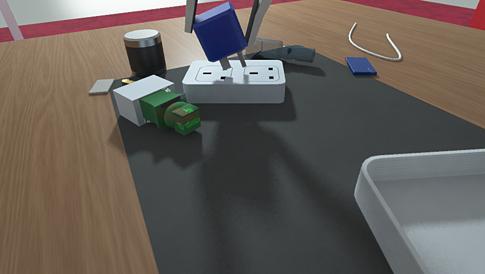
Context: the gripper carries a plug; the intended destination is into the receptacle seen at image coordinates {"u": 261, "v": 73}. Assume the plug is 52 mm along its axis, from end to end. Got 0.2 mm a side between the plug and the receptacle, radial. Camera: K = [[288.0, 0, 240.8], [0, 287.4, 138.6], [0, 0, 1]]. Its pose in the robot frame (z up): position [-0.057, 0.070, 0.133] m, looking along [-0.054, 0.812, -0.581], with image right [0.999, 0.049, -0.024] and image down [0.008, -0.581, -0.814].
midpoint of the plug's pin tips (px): x=234, y=65
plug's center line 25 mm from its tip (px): x=224, y=41
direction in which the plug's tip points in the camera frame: [0.37, 0.75, 0.55]
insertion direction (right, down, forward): [0.02, 0.81, 0.58]
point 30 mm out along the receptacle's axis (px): x=261, y=42
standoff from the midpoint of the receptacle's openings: 8.0 mm
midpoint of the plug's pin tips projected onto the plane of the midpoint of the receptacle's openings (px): x=234, y=73
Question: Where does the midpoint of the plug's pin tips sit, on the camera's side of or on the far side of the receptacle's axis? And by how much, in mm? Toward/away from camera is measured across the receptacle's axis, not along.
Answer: Can't tell exactly from this view: probably between 2.0 mm to the camera's side and 9.0 mm to the far side. A closer look or another angle would help.
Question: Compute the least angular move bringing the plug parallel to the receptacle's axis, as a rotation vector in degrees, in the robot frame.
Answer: [-2, 20, 0]
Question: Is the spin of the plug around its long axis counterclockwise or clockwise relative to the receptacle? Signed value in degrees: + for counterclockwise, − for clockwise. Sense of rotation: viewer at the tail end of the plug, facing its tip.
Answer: 8
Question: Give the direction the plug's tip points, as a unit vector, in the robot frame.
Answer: [0.34, 0.03, -0.94]
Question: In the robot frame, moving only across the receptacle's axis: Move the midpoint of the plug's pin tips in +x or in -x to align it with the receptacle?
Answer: +x
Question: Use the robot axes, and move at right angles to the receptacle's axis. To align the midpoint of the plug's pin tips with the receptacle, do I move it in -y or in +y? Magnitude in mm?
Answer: Hard to tell from this view: probably between 5.0 mm -y and 6.0 mm +y. A closer look or another angle would help.
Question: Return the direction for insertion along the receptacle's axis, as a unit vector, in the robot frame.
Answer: [0.00, 0.00, -1.00]
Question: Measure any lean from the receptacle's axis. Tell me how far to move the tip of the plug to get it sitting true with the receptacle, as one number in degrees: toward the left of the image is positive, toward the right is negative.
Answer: 20°
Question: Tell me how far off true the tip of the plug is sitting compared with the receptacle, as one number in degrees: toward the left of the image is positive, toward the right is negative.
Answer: -20°
